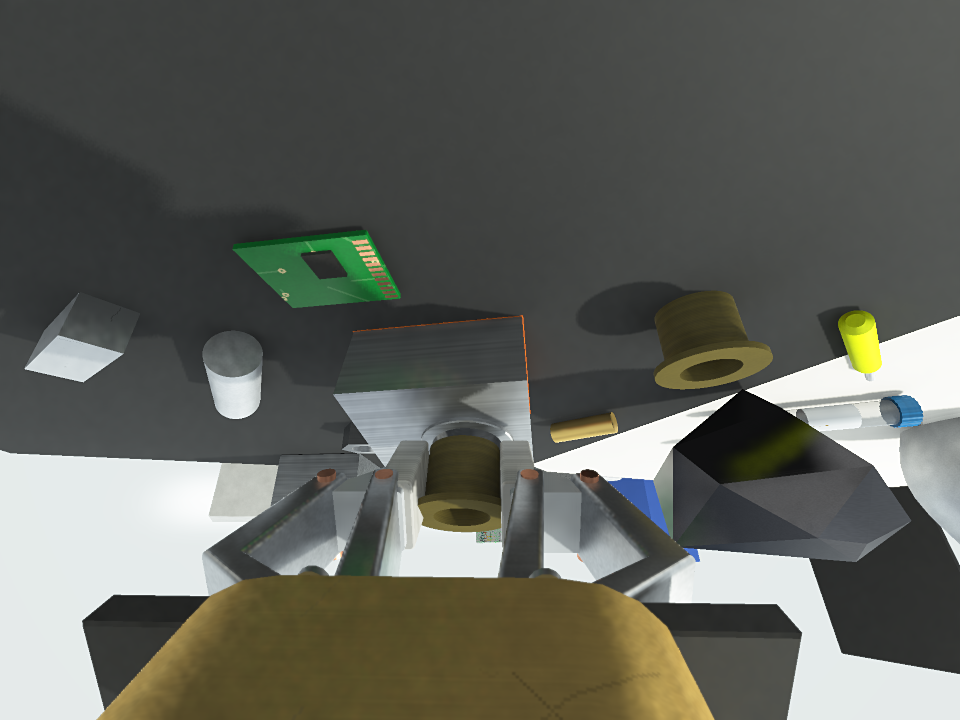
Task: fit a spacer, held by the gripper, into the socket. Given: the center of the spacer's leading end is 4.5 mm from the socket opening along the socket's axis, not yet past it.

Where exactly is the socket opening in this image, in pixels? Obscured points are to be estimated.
(467, 446)
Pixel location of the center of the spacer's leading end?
(464, 451)
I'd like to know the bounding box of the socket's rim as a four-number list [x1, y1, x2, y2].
[432, 428, 502, 462]
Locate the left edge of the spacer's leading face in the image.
(429, 450)
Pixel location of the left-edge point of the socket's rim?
(432, 445)
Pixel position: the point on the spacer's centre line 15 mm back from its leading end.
(462, 497)
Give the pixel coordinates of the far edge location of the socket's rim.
(466, 462)
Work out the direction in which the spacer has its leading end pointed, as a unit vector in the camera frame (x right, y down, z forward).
[0.02, -0.78, 0.63]
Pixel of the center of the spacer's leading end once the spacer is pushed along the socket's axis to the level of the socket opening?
(465, 439)
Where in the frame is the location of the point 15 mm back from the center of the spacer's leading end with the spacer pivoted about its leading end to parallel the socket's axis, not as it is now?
(462, 496)
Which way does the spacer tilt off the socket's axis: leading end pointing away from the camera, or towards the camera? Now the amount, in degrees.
2.4 degrees towards
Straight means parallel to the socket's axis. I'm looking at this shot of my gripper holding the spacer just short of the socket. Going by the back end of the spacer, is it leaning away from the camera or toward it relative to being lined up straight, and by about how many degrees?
Away from the camera, 2.4°
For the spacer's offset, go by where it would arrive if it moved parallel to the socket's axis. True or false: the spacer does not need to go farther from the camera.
False
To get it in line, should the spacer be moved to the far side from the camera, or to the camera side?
To the far side from the camera, 5 mm.
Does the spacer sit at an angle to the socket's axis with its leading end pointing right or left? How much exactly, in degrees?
0.1 degrees left
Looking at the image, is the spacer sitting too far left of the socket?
Yes
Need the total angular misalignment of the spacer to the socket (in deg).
2.5
